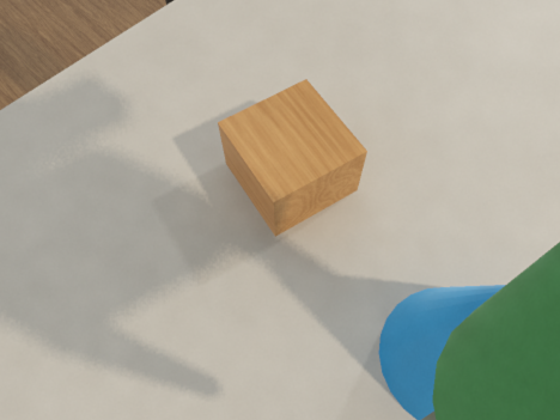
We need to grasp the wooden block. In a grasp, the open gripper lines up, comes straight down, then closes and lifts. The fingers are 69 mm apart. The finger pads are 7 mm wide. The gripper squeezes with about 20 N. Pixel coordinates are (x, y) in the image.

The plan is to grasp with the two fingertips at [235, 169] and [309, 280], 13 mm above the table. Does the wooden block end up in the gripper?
No.
